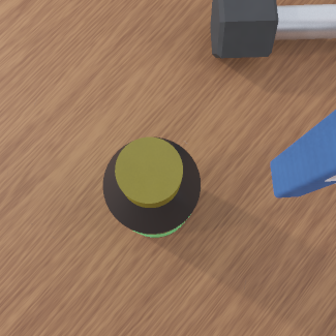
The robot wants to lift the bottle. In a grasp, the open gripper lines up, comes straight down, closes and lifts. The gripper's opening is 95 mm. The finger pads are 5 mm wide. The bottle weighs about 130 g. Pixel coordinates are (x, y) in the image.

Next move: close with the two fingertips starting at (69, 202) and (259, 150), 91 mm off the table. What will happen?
It's held firmly, and lifts cleanly.
